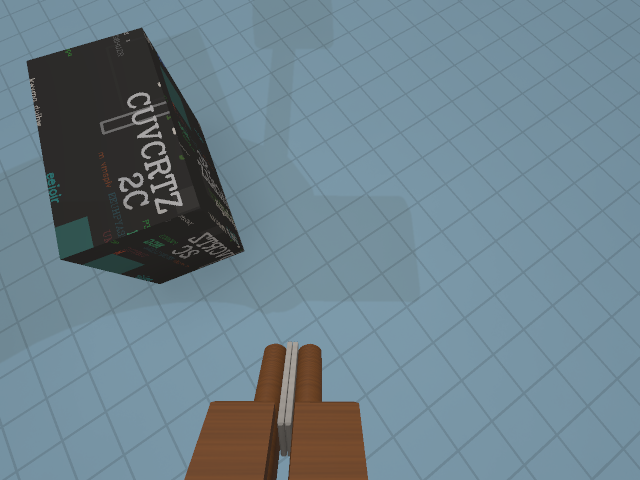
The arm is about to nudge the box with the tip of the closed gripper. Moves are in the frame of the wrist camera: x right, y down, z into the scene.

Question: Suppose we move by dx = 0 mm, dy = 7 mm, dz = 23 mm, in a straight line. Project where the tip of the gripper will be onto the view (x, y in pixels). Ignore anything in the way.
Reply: (297, 351)

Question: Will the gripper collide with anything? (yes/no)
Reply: no

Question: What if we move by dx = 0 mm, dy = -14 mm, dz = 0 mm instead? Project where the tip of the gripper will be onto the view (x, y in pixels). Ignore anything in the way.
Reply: (293, 323)

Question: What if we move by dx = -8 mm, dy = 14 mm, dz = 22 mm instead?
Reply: (280, 367)

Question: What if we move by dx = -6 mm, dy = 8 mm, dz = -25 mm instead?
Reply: (266, 414)
